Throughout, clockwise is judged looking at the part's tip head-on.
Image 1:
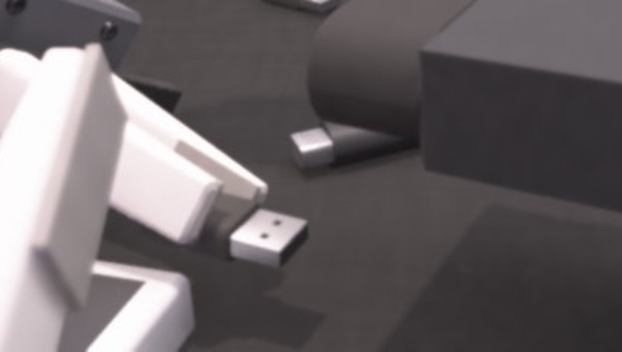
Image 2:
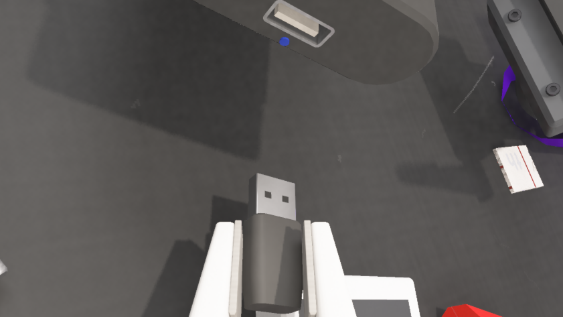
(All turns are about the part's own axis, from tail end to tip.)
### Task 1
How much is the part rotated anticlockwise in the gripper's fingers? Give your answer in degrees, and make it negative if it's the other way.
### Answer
31
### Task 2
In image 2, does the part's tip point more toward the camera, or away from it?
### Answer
Away
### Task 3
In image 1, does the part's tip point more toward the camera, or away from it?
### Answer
Toward
